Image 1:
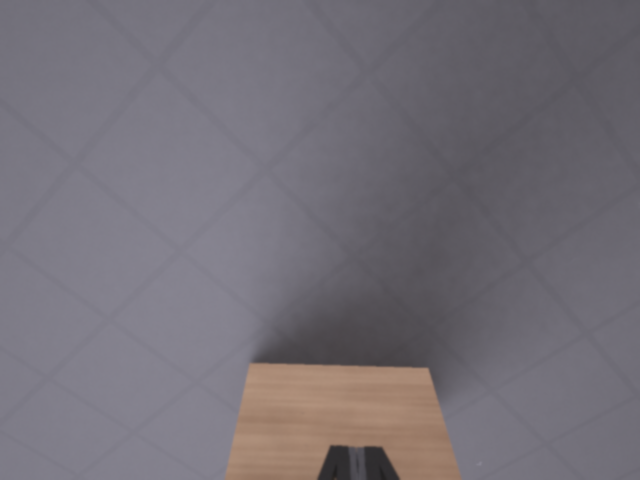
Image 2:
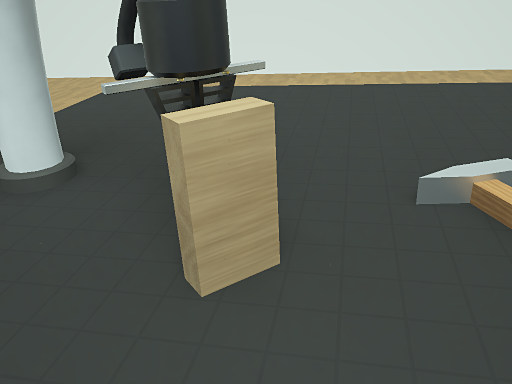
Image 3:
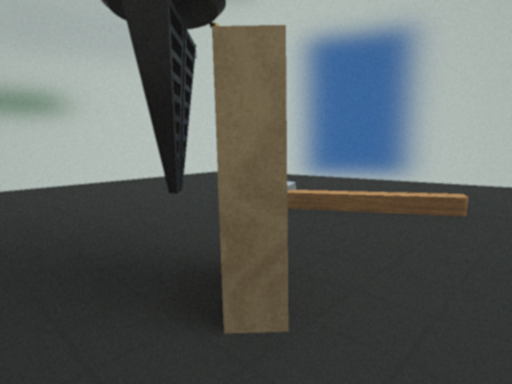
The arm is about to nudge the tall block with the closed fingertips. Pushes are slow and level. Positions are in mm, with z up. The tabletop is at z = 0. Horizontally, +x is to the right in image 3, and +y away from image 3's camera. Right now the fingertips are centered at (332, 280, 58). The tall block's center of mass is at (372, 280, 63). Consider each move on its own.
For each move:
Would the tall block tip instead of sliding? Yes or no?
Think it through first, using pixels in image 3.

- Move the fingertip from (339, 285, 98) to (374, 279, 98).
Center of mass: (252, 180)
Path: (187, 112) to (255, 110)
The push is 98 mm up, and the edge of the base is 16 mm past the center of mass.
Tipping takes table friction over about 0.2, and most tables have more.
Answer: Yes

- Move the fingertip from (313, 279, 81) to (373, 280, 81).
Center of mass: (252, 180)
Path: (134, 147) to (254, 145)
The push is 81 mm up, and the edge of the base is 14 mm past the center of mass.
Tipping takes table friction over about 0.2, and most tables have more.
Answer: Yes
